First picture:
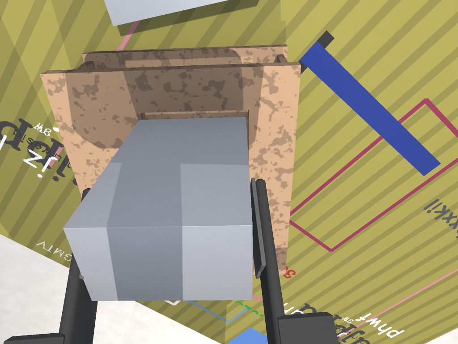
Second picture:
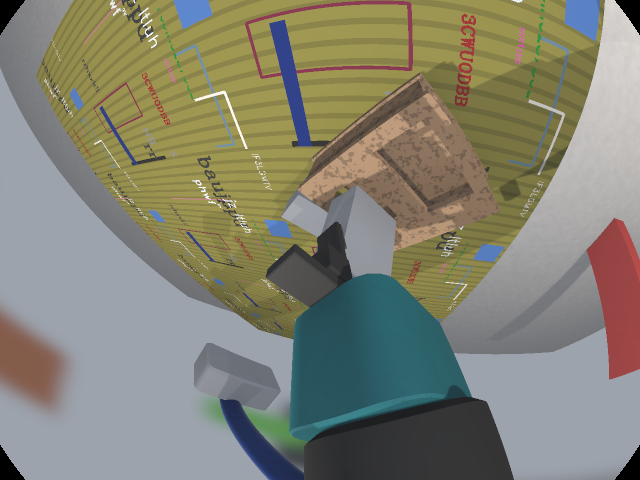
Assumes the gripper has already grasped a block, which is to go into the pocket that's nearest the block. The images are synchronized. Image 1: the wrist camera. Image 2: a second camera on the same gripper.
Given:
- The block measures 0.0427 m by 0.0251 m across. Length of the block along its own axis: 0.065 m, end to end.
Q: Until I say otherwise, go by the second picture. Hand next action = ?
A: It's lined up and straight, so guide it straight in.
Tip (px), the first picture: (195, 146)
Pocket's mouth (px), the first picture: (197, 141)
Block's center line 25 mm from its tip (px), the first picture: (187, 178)
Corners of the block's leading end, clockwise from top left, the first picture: (139, 119), (245, 116), (246, 171), (149, 173)
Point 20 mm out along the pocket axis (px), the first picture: (191, 164)
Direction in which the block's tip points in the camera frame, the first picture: [0.02, -0.51, 0.86]
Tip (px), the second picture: (364, 210)
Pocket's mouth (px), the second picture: (365, 205)
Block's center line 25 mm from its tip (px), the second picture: (359, 238)
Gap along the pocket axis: 5 mm
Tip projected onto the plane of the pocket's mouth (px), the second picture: (365, 205)
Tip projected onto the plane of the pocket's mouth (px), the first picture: (196, 141)
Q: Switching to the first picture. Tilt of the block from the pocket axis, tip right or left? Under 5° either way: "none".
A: none
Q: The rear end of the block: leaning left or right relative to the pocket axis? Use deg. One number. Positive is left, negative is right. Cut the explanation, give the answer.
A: 0
